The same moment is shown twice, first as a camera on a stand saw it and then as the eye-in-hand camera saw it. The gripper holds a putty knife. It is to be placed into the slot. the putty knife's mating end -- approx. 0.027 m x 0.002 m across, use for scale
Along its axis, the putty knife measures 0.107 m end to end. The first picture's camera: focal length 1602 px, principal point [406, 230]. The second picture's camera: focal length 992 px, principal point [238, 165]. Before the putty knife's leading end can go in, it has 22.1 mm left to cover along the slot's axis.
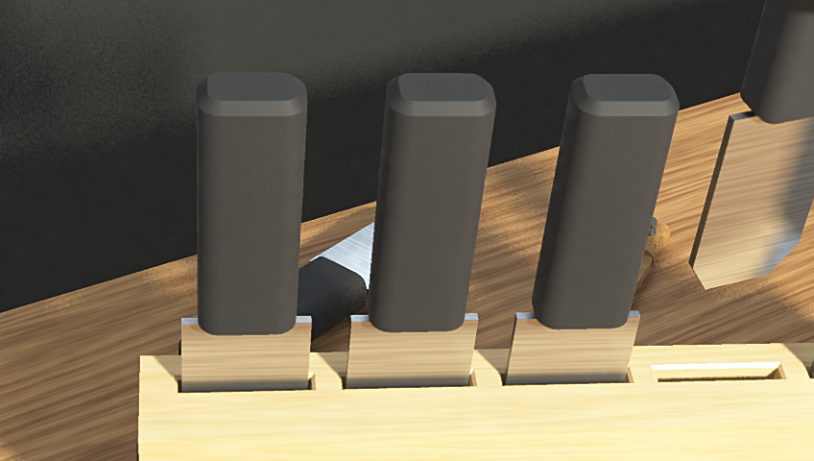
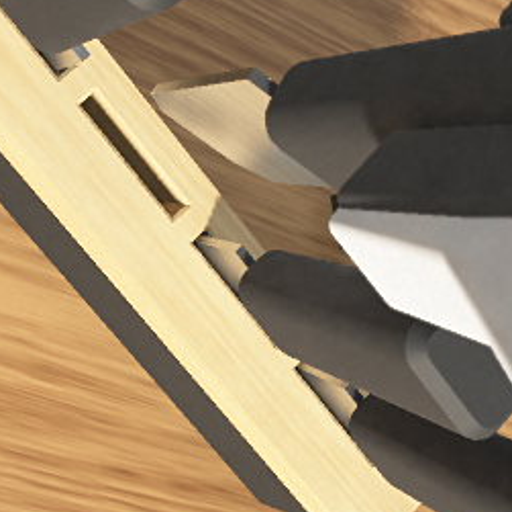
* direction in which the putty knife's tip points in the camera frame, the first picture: [-0.09, 0.76, 0.65]
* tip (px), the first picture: [735, 280]
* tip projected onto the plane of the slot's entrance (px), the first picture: [714, 351]
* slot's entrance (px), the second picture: [134, 155]
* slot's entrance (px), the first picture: [719, 372]
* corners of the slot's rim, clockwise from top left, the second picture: [80, 103], [95, 91], [187, 205], [172, 218]
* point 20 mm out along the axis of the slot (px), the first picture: [738, 308]
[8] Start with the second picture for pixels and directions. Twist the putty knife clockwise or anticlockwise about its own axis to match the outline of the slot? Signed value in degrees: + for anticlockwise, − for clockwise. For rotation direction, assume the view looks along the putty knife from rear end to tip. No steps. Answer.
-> -17
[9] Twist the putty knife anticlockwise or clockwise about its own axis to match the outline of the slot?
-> clockwise
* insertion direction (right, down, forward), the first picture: [-0.08, 0.75, 0.66]
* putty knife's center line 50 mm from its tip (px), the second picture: [339, 131]
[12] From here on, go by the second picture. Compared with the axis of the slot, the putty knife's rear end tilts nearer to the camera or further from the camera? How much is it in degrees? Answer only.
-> further, 1°
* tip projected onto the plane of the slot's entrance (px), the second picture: [161, 136]
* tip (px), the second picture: [200, 135]
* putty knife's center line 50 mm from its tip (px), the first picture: [792, 94]
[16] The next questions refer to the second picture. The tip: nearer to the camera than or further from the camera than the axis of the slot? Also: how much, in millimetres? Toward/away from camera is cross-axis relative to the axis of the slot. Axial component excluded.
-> further, 5.4 mm
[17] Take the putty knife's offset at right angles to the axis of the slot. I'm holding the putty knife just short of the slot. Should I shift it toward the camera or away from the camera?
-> I should shift it toward the camera.
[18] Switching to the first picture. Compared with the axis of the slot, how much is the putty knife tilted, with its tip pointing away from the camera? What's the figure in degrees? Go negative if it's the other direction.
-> -1
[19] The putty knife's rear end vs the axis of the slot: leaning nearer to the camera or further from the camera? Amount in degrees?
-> further, 1°
